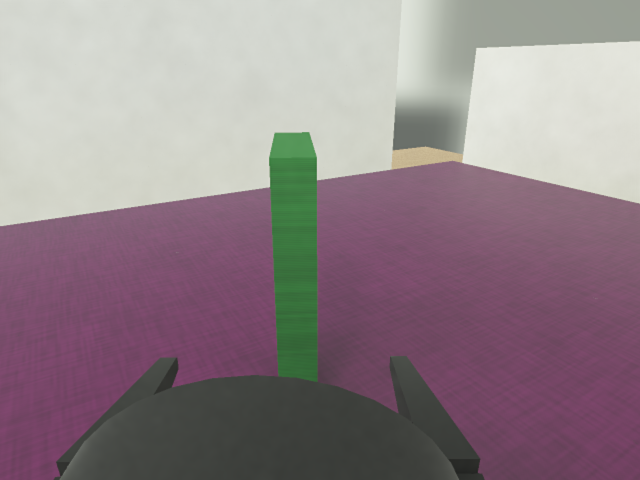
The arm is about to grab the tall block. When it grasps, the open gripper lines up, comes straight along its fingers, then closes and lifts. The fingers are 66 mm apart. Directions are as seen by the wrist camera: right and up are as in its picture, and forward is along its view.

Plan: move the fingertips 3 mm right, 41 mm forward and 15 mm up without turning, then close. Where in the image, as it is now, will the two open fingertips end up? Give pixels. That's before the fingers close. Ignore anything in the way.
(219, 296) and (381, 295)

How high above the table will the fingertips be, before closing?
57 mm

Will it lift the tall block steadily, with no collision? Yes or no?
Yes
